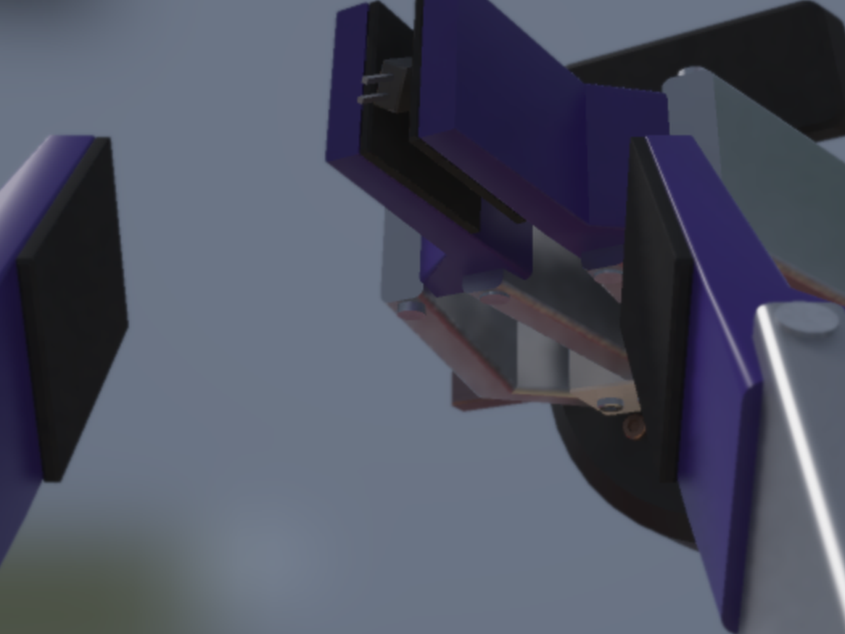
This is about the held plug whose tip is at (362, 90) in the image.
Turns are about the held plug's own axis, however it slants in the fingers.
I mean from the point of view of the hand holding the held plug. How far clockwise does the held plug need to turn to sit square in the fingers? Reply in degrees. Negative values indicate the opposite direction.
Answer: 30.7
